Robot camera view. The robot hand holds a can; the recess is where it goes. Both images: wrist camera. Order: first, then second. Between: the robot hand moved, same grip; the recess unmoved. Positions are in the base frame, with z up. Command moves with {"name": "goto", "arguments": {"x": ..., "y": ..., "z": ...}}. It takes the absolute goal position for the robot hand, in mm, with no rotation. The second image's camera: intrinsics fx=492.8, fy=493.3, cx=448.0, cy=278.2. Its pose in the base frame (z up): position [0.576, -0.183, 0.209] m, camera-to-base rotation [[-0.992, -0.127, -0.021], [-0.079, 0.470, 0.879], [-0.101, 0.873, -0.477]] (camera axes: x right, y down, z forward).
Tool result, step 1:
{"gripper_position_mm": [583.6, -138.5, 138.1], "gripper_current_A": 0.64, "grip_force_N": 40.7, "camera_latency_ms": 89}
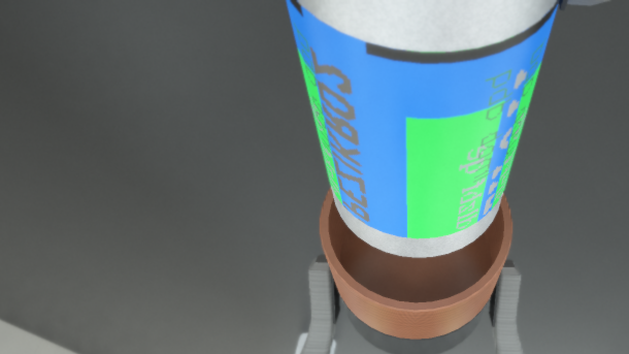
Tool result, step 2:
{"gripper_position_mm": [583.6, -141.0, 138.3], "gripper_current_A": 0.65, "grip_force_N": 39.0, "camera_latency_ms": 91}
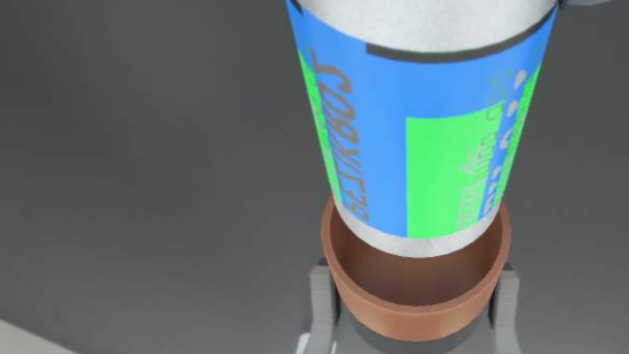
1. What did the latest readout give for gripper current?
0.65 A
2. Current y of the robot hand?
-141.0
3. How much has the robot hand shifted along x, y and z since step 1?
[0.0, -2.5, 0.2]
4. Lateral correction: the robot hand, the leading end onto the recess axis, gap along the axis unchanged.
{"name": "goto", "arguments": {"x": 583.3, "y": -140.8, "z": 140.7}}
